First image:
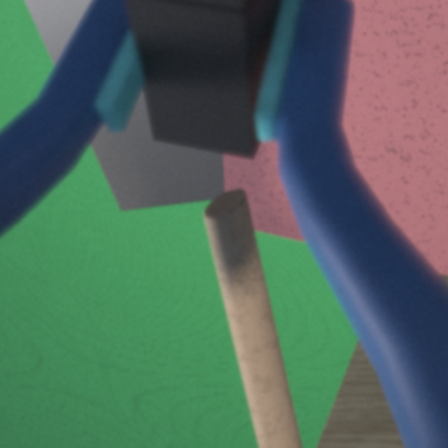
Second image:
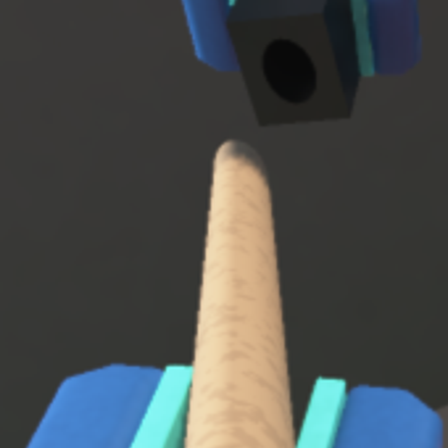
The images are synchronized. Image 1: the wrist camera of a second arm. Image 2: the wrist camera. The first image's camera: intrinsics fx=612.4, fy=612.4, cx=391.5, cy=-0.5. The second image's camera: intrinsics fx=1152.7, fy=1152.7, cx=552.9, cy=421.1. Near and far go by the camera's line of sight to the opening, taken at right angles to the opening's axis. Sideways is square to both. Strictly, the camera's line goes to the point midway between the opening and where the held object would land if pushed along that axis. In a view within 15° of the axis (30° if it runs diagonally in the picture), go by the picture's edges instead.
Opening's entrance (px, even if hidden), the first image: (227, 106)
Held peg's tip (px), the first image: (225, 202)
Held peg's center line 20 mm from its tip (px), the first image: (252, 323)
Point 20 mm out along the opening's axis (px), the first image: (237, 209)
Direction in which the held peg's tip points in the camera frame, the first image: [-0.15, -0.97, -0.21]
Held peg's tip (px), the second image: (242, 174)
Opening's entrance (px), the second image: (289, 71)
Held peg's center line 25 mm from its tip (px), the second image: (242, 230)
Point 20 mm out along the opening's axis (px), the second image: (259, 164)
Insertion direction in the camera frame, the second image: [0.01, -0.72, 0.70]
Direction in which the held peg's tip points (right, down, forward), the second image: [-0.24, -0.39, 0.89]
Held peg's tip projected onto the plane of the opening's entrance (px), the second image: (274, 79)
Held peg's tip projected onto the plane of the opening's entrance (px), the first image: (213, 98)
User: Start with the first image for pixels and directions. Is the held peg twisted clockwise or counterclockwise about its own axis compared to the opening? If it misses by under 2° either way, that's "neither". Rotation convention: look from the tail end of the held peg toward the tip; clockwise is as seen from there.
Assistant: Counterclockwise
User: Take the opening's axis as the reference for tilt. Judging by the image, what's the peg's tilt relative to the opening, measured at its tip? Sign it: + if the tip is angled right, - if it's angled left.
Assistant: -6°
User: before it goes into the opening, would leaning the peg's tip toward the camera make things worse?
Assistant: no
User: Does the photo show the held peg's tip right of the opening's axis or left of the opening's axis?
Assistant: Left
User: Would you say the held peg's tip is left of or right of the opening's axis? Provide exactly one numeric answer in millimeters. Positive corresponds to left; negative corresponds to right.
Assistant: +1.5
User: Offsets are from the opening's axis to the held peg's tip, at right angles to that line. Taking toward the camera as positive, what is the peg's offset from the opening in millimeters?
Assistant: -1.7 mm
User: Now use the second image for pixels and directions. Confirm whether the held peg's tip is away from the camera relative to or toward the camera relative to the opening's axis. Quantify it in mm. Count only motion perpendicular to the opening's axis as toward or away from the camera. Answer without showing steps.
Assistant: 1.8 mm away
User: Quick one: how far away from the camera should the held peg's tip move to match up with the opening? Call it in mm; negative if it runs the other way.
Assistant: -1.8
